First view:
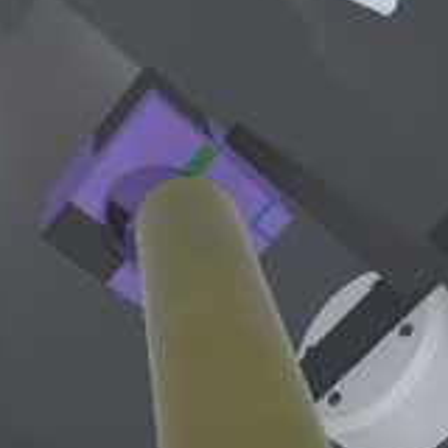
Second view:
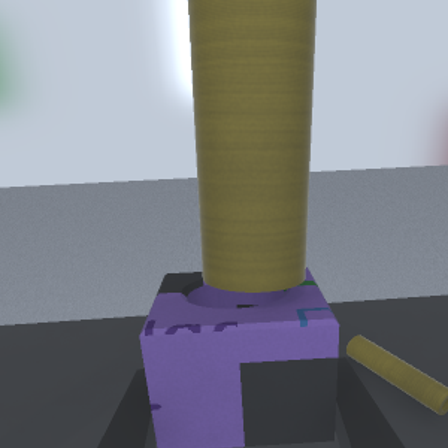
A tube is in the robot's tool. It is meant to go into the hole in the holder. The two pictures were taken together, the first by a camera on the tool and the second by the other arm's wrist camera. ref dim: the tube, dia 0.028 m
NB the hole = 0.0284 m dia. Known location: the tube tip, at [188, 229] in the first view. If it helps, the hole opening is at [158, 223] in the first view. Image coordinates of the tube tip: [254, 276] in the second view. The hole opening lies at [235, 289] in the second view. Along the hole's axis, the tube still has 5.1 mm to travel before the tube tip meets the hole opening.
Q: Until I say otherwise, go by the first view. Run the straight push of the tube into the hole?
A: Not yet. Move the tube 8 mm left and 1 mm toward the camera. Then slide it straight in.
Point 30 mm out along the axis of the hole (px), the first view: [164, 270]
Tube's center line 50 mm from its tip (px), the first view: [208, 309]
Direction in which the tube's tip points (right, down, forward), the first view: [-0.17, -0.55, 0.82]
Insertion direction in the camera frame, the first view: [-0.16, -0.58, 0.80]
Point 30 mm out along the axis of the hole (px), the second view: [228, 178]
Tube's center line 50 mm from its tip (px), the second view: [252, 62]
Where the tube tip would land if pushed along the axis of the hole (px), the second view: [254, 294]
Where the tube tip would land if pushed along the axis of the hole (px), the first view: [187, 221]
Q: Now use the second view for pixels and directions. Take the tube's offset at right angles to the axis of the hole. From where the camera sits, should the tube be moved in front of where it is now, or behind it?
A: behind
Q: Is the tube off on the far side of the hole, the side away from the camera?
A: No
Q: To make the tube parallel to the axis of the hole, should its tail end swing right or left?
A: Left
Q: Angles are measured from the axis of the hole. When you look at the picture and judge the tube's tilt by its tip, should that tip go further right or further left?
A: The tip should go further right.
